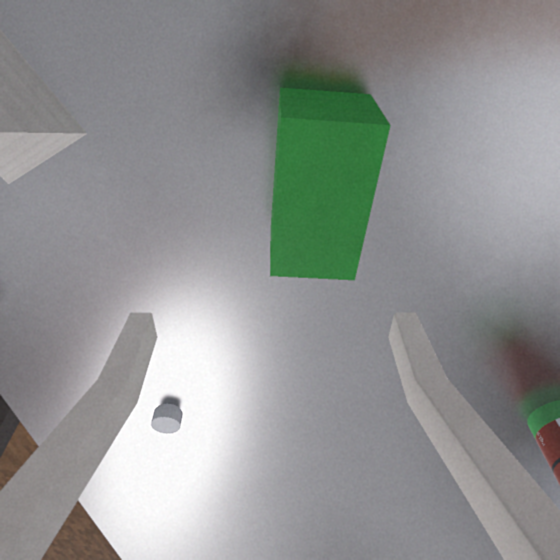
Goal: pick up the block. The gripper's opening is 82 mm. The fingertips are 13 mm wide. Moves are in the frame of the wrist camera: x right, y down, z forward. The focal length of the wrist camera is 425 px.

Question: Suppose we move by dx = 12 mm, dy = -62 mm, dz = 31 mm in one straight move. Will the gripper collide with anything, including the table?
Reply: No

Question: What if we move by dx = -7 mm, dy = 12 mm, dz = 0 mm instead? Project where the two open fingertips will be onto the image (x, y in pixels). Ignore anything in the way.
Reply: (133, 361) and (369, 361)

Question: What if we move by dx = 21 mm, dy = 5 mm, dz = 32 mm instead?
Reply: (228, 329) and (422, 329)

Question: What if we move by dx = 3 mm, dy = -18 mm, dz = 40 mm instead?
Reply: (188, 274) and (374, 275)

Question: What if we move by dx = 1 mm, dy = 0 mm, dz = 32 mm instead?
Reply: (180, 317) and (374, 317)

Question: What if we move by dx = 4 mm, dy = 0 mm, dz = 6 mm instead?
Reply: (172, 324) and (398, 324)

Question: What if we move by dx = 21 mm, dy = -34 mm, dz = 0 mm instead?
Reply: (215, 226) and (451, 227)

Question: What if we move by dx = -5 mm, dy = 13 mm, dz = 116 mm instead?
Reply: (201, 327) and (333, 327)

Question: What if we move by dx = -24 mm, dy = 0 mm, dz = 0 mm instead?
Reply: (87, 325) and (323, 325)
